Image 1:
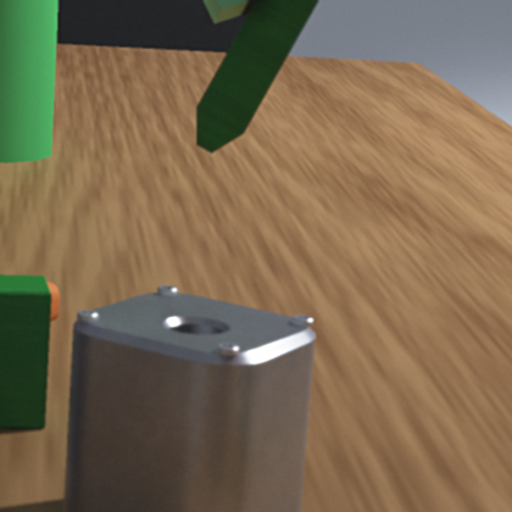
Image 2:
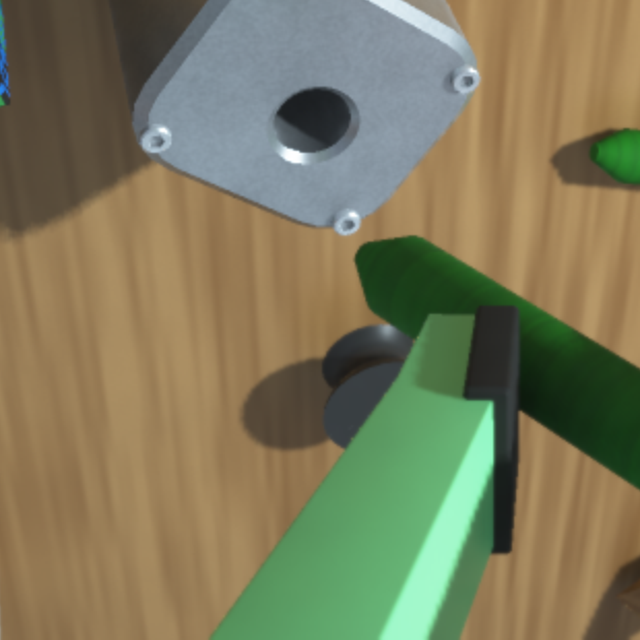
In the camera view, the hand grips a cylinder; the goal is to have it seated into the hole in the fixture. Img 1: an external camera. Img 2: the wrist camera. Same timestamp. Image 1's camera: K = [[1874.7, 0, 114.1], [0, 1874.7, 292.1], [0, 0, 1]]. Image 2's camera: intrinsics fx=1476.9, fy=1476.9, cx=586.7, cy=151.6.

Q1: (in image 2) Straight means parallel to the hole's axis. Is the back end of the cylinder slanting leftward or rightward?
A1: It slants rightward.
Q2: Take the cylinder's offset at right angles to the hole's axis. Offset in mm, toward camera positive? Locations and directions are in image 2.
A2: 5 mm
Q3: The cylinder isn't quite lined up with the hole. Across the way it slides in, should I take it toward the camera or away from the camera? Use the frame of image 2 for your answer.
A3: away
